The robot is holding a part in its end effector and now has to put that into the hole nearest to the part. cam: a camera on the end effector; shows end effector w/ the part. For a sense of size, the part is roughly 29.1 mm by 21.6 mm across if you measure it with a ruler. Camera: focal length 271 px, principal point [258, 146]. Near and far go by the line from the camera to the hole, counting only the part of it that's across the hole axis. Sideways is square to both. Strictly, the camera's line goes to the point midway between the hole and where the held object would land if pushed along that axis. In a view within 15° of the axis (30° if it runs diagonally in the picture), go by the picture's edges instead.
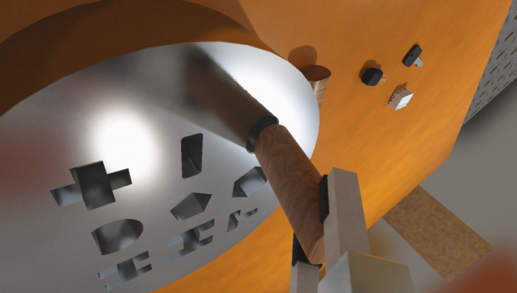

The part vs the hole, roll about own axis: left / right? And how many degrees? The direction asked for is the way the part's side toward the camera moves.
right, 3°
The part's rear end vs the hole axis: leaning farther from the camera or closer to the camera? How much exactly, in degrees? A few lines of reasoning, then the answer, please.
If it were straight, the part would be seen about 58° from end-on
It's seen about 45° from end-on
Its rear end leans 58 - 45 = 13° closer to the camera, so its tip points farther from the camera
=> closer, 13°
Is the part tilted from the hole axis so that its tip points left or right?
right
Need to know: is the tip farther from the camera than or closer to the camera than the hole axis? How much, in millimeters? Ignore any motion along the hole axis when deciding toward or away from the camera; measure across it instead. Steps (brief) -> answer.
Tip at [271, 143], hole at [262, 135]
Gap along the axis ≈ 6.4 mm
Pushed straight in, it lands at [266, 137]
Its miss has a component of 3.6 px farther from the camera
Scale that way ≈ 0.88 px/mm
Offset = 3.6 / 0.88 = 4.1 mm
=> farther, 4.1 mm
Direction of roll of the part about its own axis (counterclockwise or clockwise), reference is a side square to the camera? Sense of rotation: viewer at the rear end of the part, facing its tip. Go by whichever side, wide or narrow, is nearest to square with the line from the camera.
clockwise
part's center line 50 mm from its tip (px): [308, 204]
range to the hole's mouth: 17.0 cm
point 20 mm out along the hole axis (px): [281, 156]
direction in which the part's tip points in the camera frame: [-0.33, -0.61, 0.72]
